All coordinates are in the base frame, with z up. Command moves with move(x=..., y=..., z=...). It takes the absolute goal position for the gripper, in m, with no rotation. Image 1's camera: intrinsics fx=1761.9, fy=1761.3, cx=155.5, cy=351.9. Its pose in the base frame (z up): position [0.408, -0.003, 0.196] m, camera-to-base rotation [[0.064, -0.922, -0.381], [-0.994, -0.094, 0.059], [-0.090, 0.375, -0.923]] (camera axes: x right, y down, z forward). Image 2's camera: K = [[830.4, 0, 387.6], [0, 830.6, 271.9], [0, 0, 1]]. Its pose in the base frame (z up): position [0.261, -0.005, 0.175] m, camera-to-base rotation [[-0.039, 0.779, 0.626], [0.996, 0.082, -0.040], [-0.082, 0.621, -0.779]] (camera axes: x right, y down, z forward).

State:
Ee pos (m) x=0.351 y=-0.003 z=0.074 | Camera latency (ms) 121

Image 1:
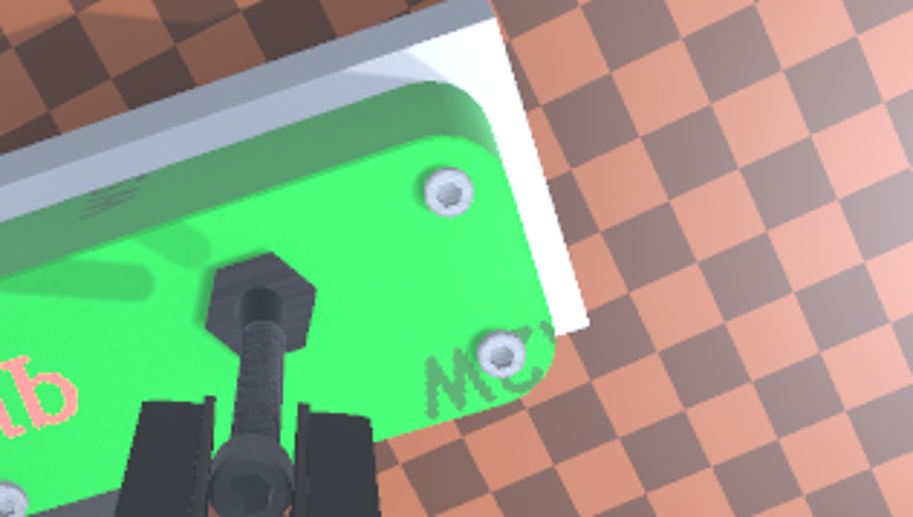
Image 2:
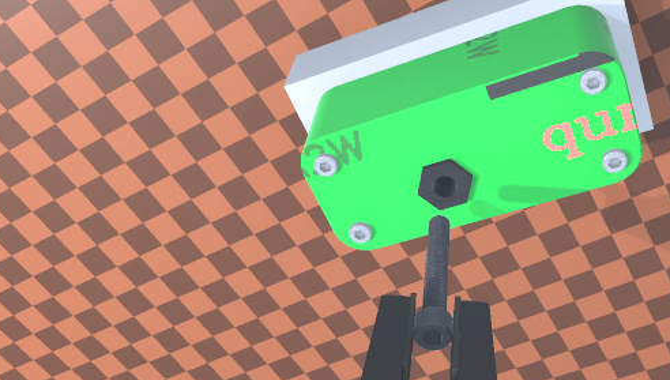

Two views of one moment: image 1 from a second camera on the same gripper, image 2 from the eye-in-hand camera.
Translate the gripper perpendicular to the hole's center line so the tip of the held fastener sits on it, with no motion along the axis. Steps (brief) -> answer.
Now at x=0.351 y=-0.003 z=0.074
Move by x=-0.001 y=0.001 z=0.000
x: 0.351 - 0.001 = 0.350
y: -0.003 + 0.001 = -0.002
z: 0.074 + 0.000 = 0.074
Answer: move(x=0.350, y=-0.002, z=0.074)
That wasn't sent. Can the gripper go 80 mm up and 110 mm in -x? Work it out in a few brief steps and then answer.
Now at x=0.351 y=-0.003 z=0.074
Move by x=-0.110 y=0.000 z=0.080
x: 0.351 - 0.110 = 0.241
y: -0.003 + 0.000 = -0.003
z: 0.074 + 0.080 = 0.154
Answer: move(x=0.241, y=-0.003, z=0.154)
